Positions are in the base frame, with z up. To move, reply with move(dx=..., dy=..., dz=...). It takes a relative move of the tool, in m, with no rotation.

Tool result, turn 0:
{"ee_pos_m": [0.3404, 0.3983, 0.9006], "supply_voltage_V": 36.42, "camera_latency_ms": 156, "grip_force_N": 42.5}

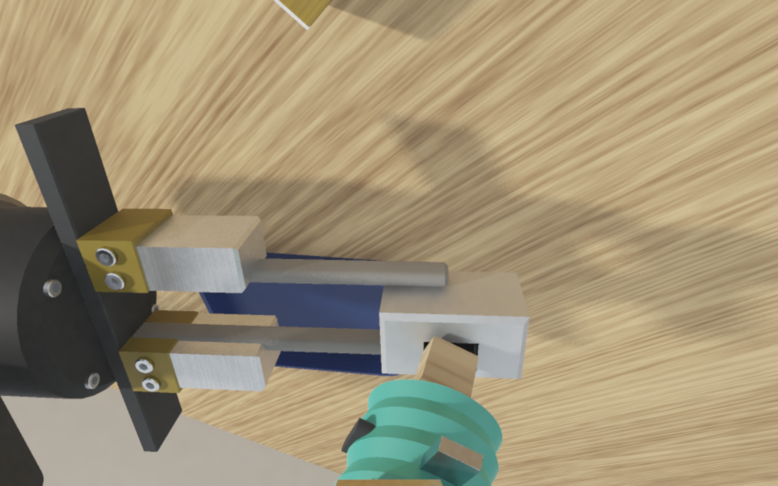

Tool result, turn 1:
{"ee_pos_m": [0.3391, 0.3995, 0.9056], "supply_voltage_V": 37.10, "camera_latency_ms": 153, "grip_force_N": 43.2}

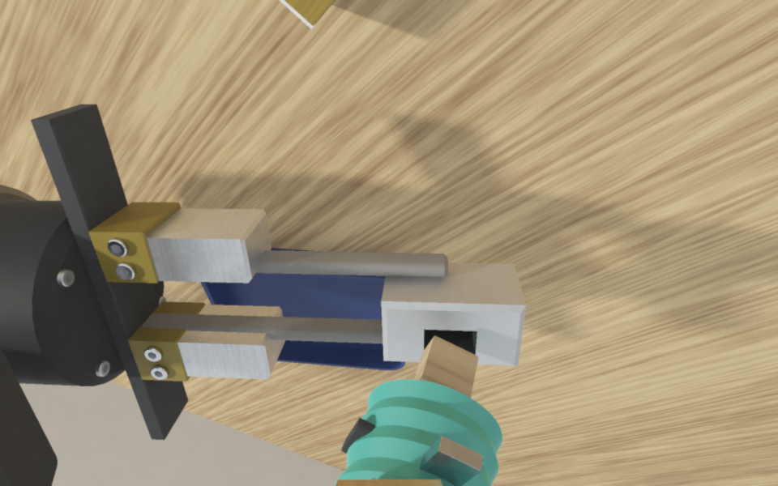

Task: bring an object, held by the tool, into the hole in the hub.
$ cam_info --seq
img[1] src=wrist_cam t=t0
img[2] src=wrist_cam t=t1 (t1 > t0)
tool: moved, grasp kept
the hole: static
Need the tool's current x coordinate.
0.3391
